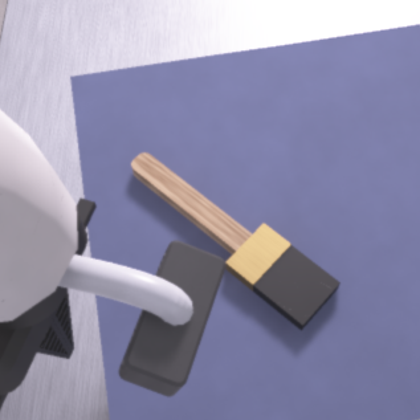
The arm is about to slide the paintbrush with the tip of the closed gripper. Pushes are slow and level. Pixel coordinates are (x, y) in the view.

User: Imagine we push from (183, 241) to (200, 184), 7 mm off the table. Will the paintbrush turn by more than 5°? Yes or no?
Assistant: Yes
